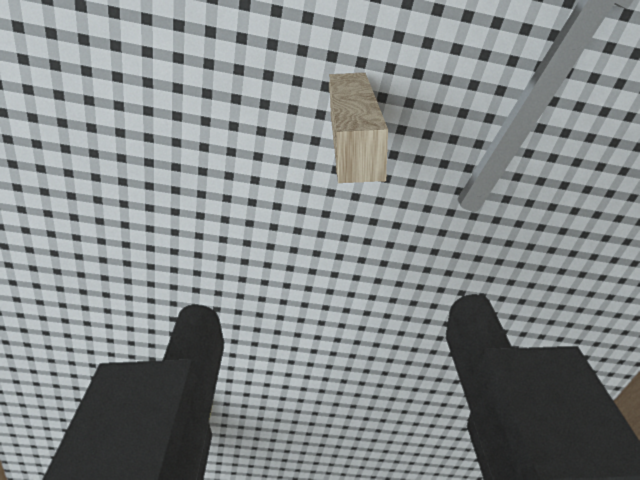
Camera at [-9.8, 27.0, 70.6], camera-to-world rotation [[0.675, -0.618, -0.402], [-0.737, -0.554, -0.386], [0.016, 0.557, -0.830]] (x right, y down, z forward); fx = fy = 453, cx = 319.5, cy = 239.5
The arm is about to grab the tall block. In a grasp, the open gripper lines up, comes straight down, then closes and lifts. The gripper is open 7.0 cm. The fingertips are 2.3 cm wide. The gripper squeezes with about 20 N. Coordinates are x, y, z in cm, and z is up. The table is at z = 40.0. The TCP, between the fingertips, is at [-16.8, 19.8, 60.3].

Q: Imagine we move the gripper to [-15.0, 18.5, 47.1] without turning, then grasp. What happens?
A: It's held firmly, and lifts cleanly.

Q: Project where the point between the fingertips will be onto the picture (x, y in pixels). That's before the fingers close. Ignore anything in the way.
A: [363, 145]
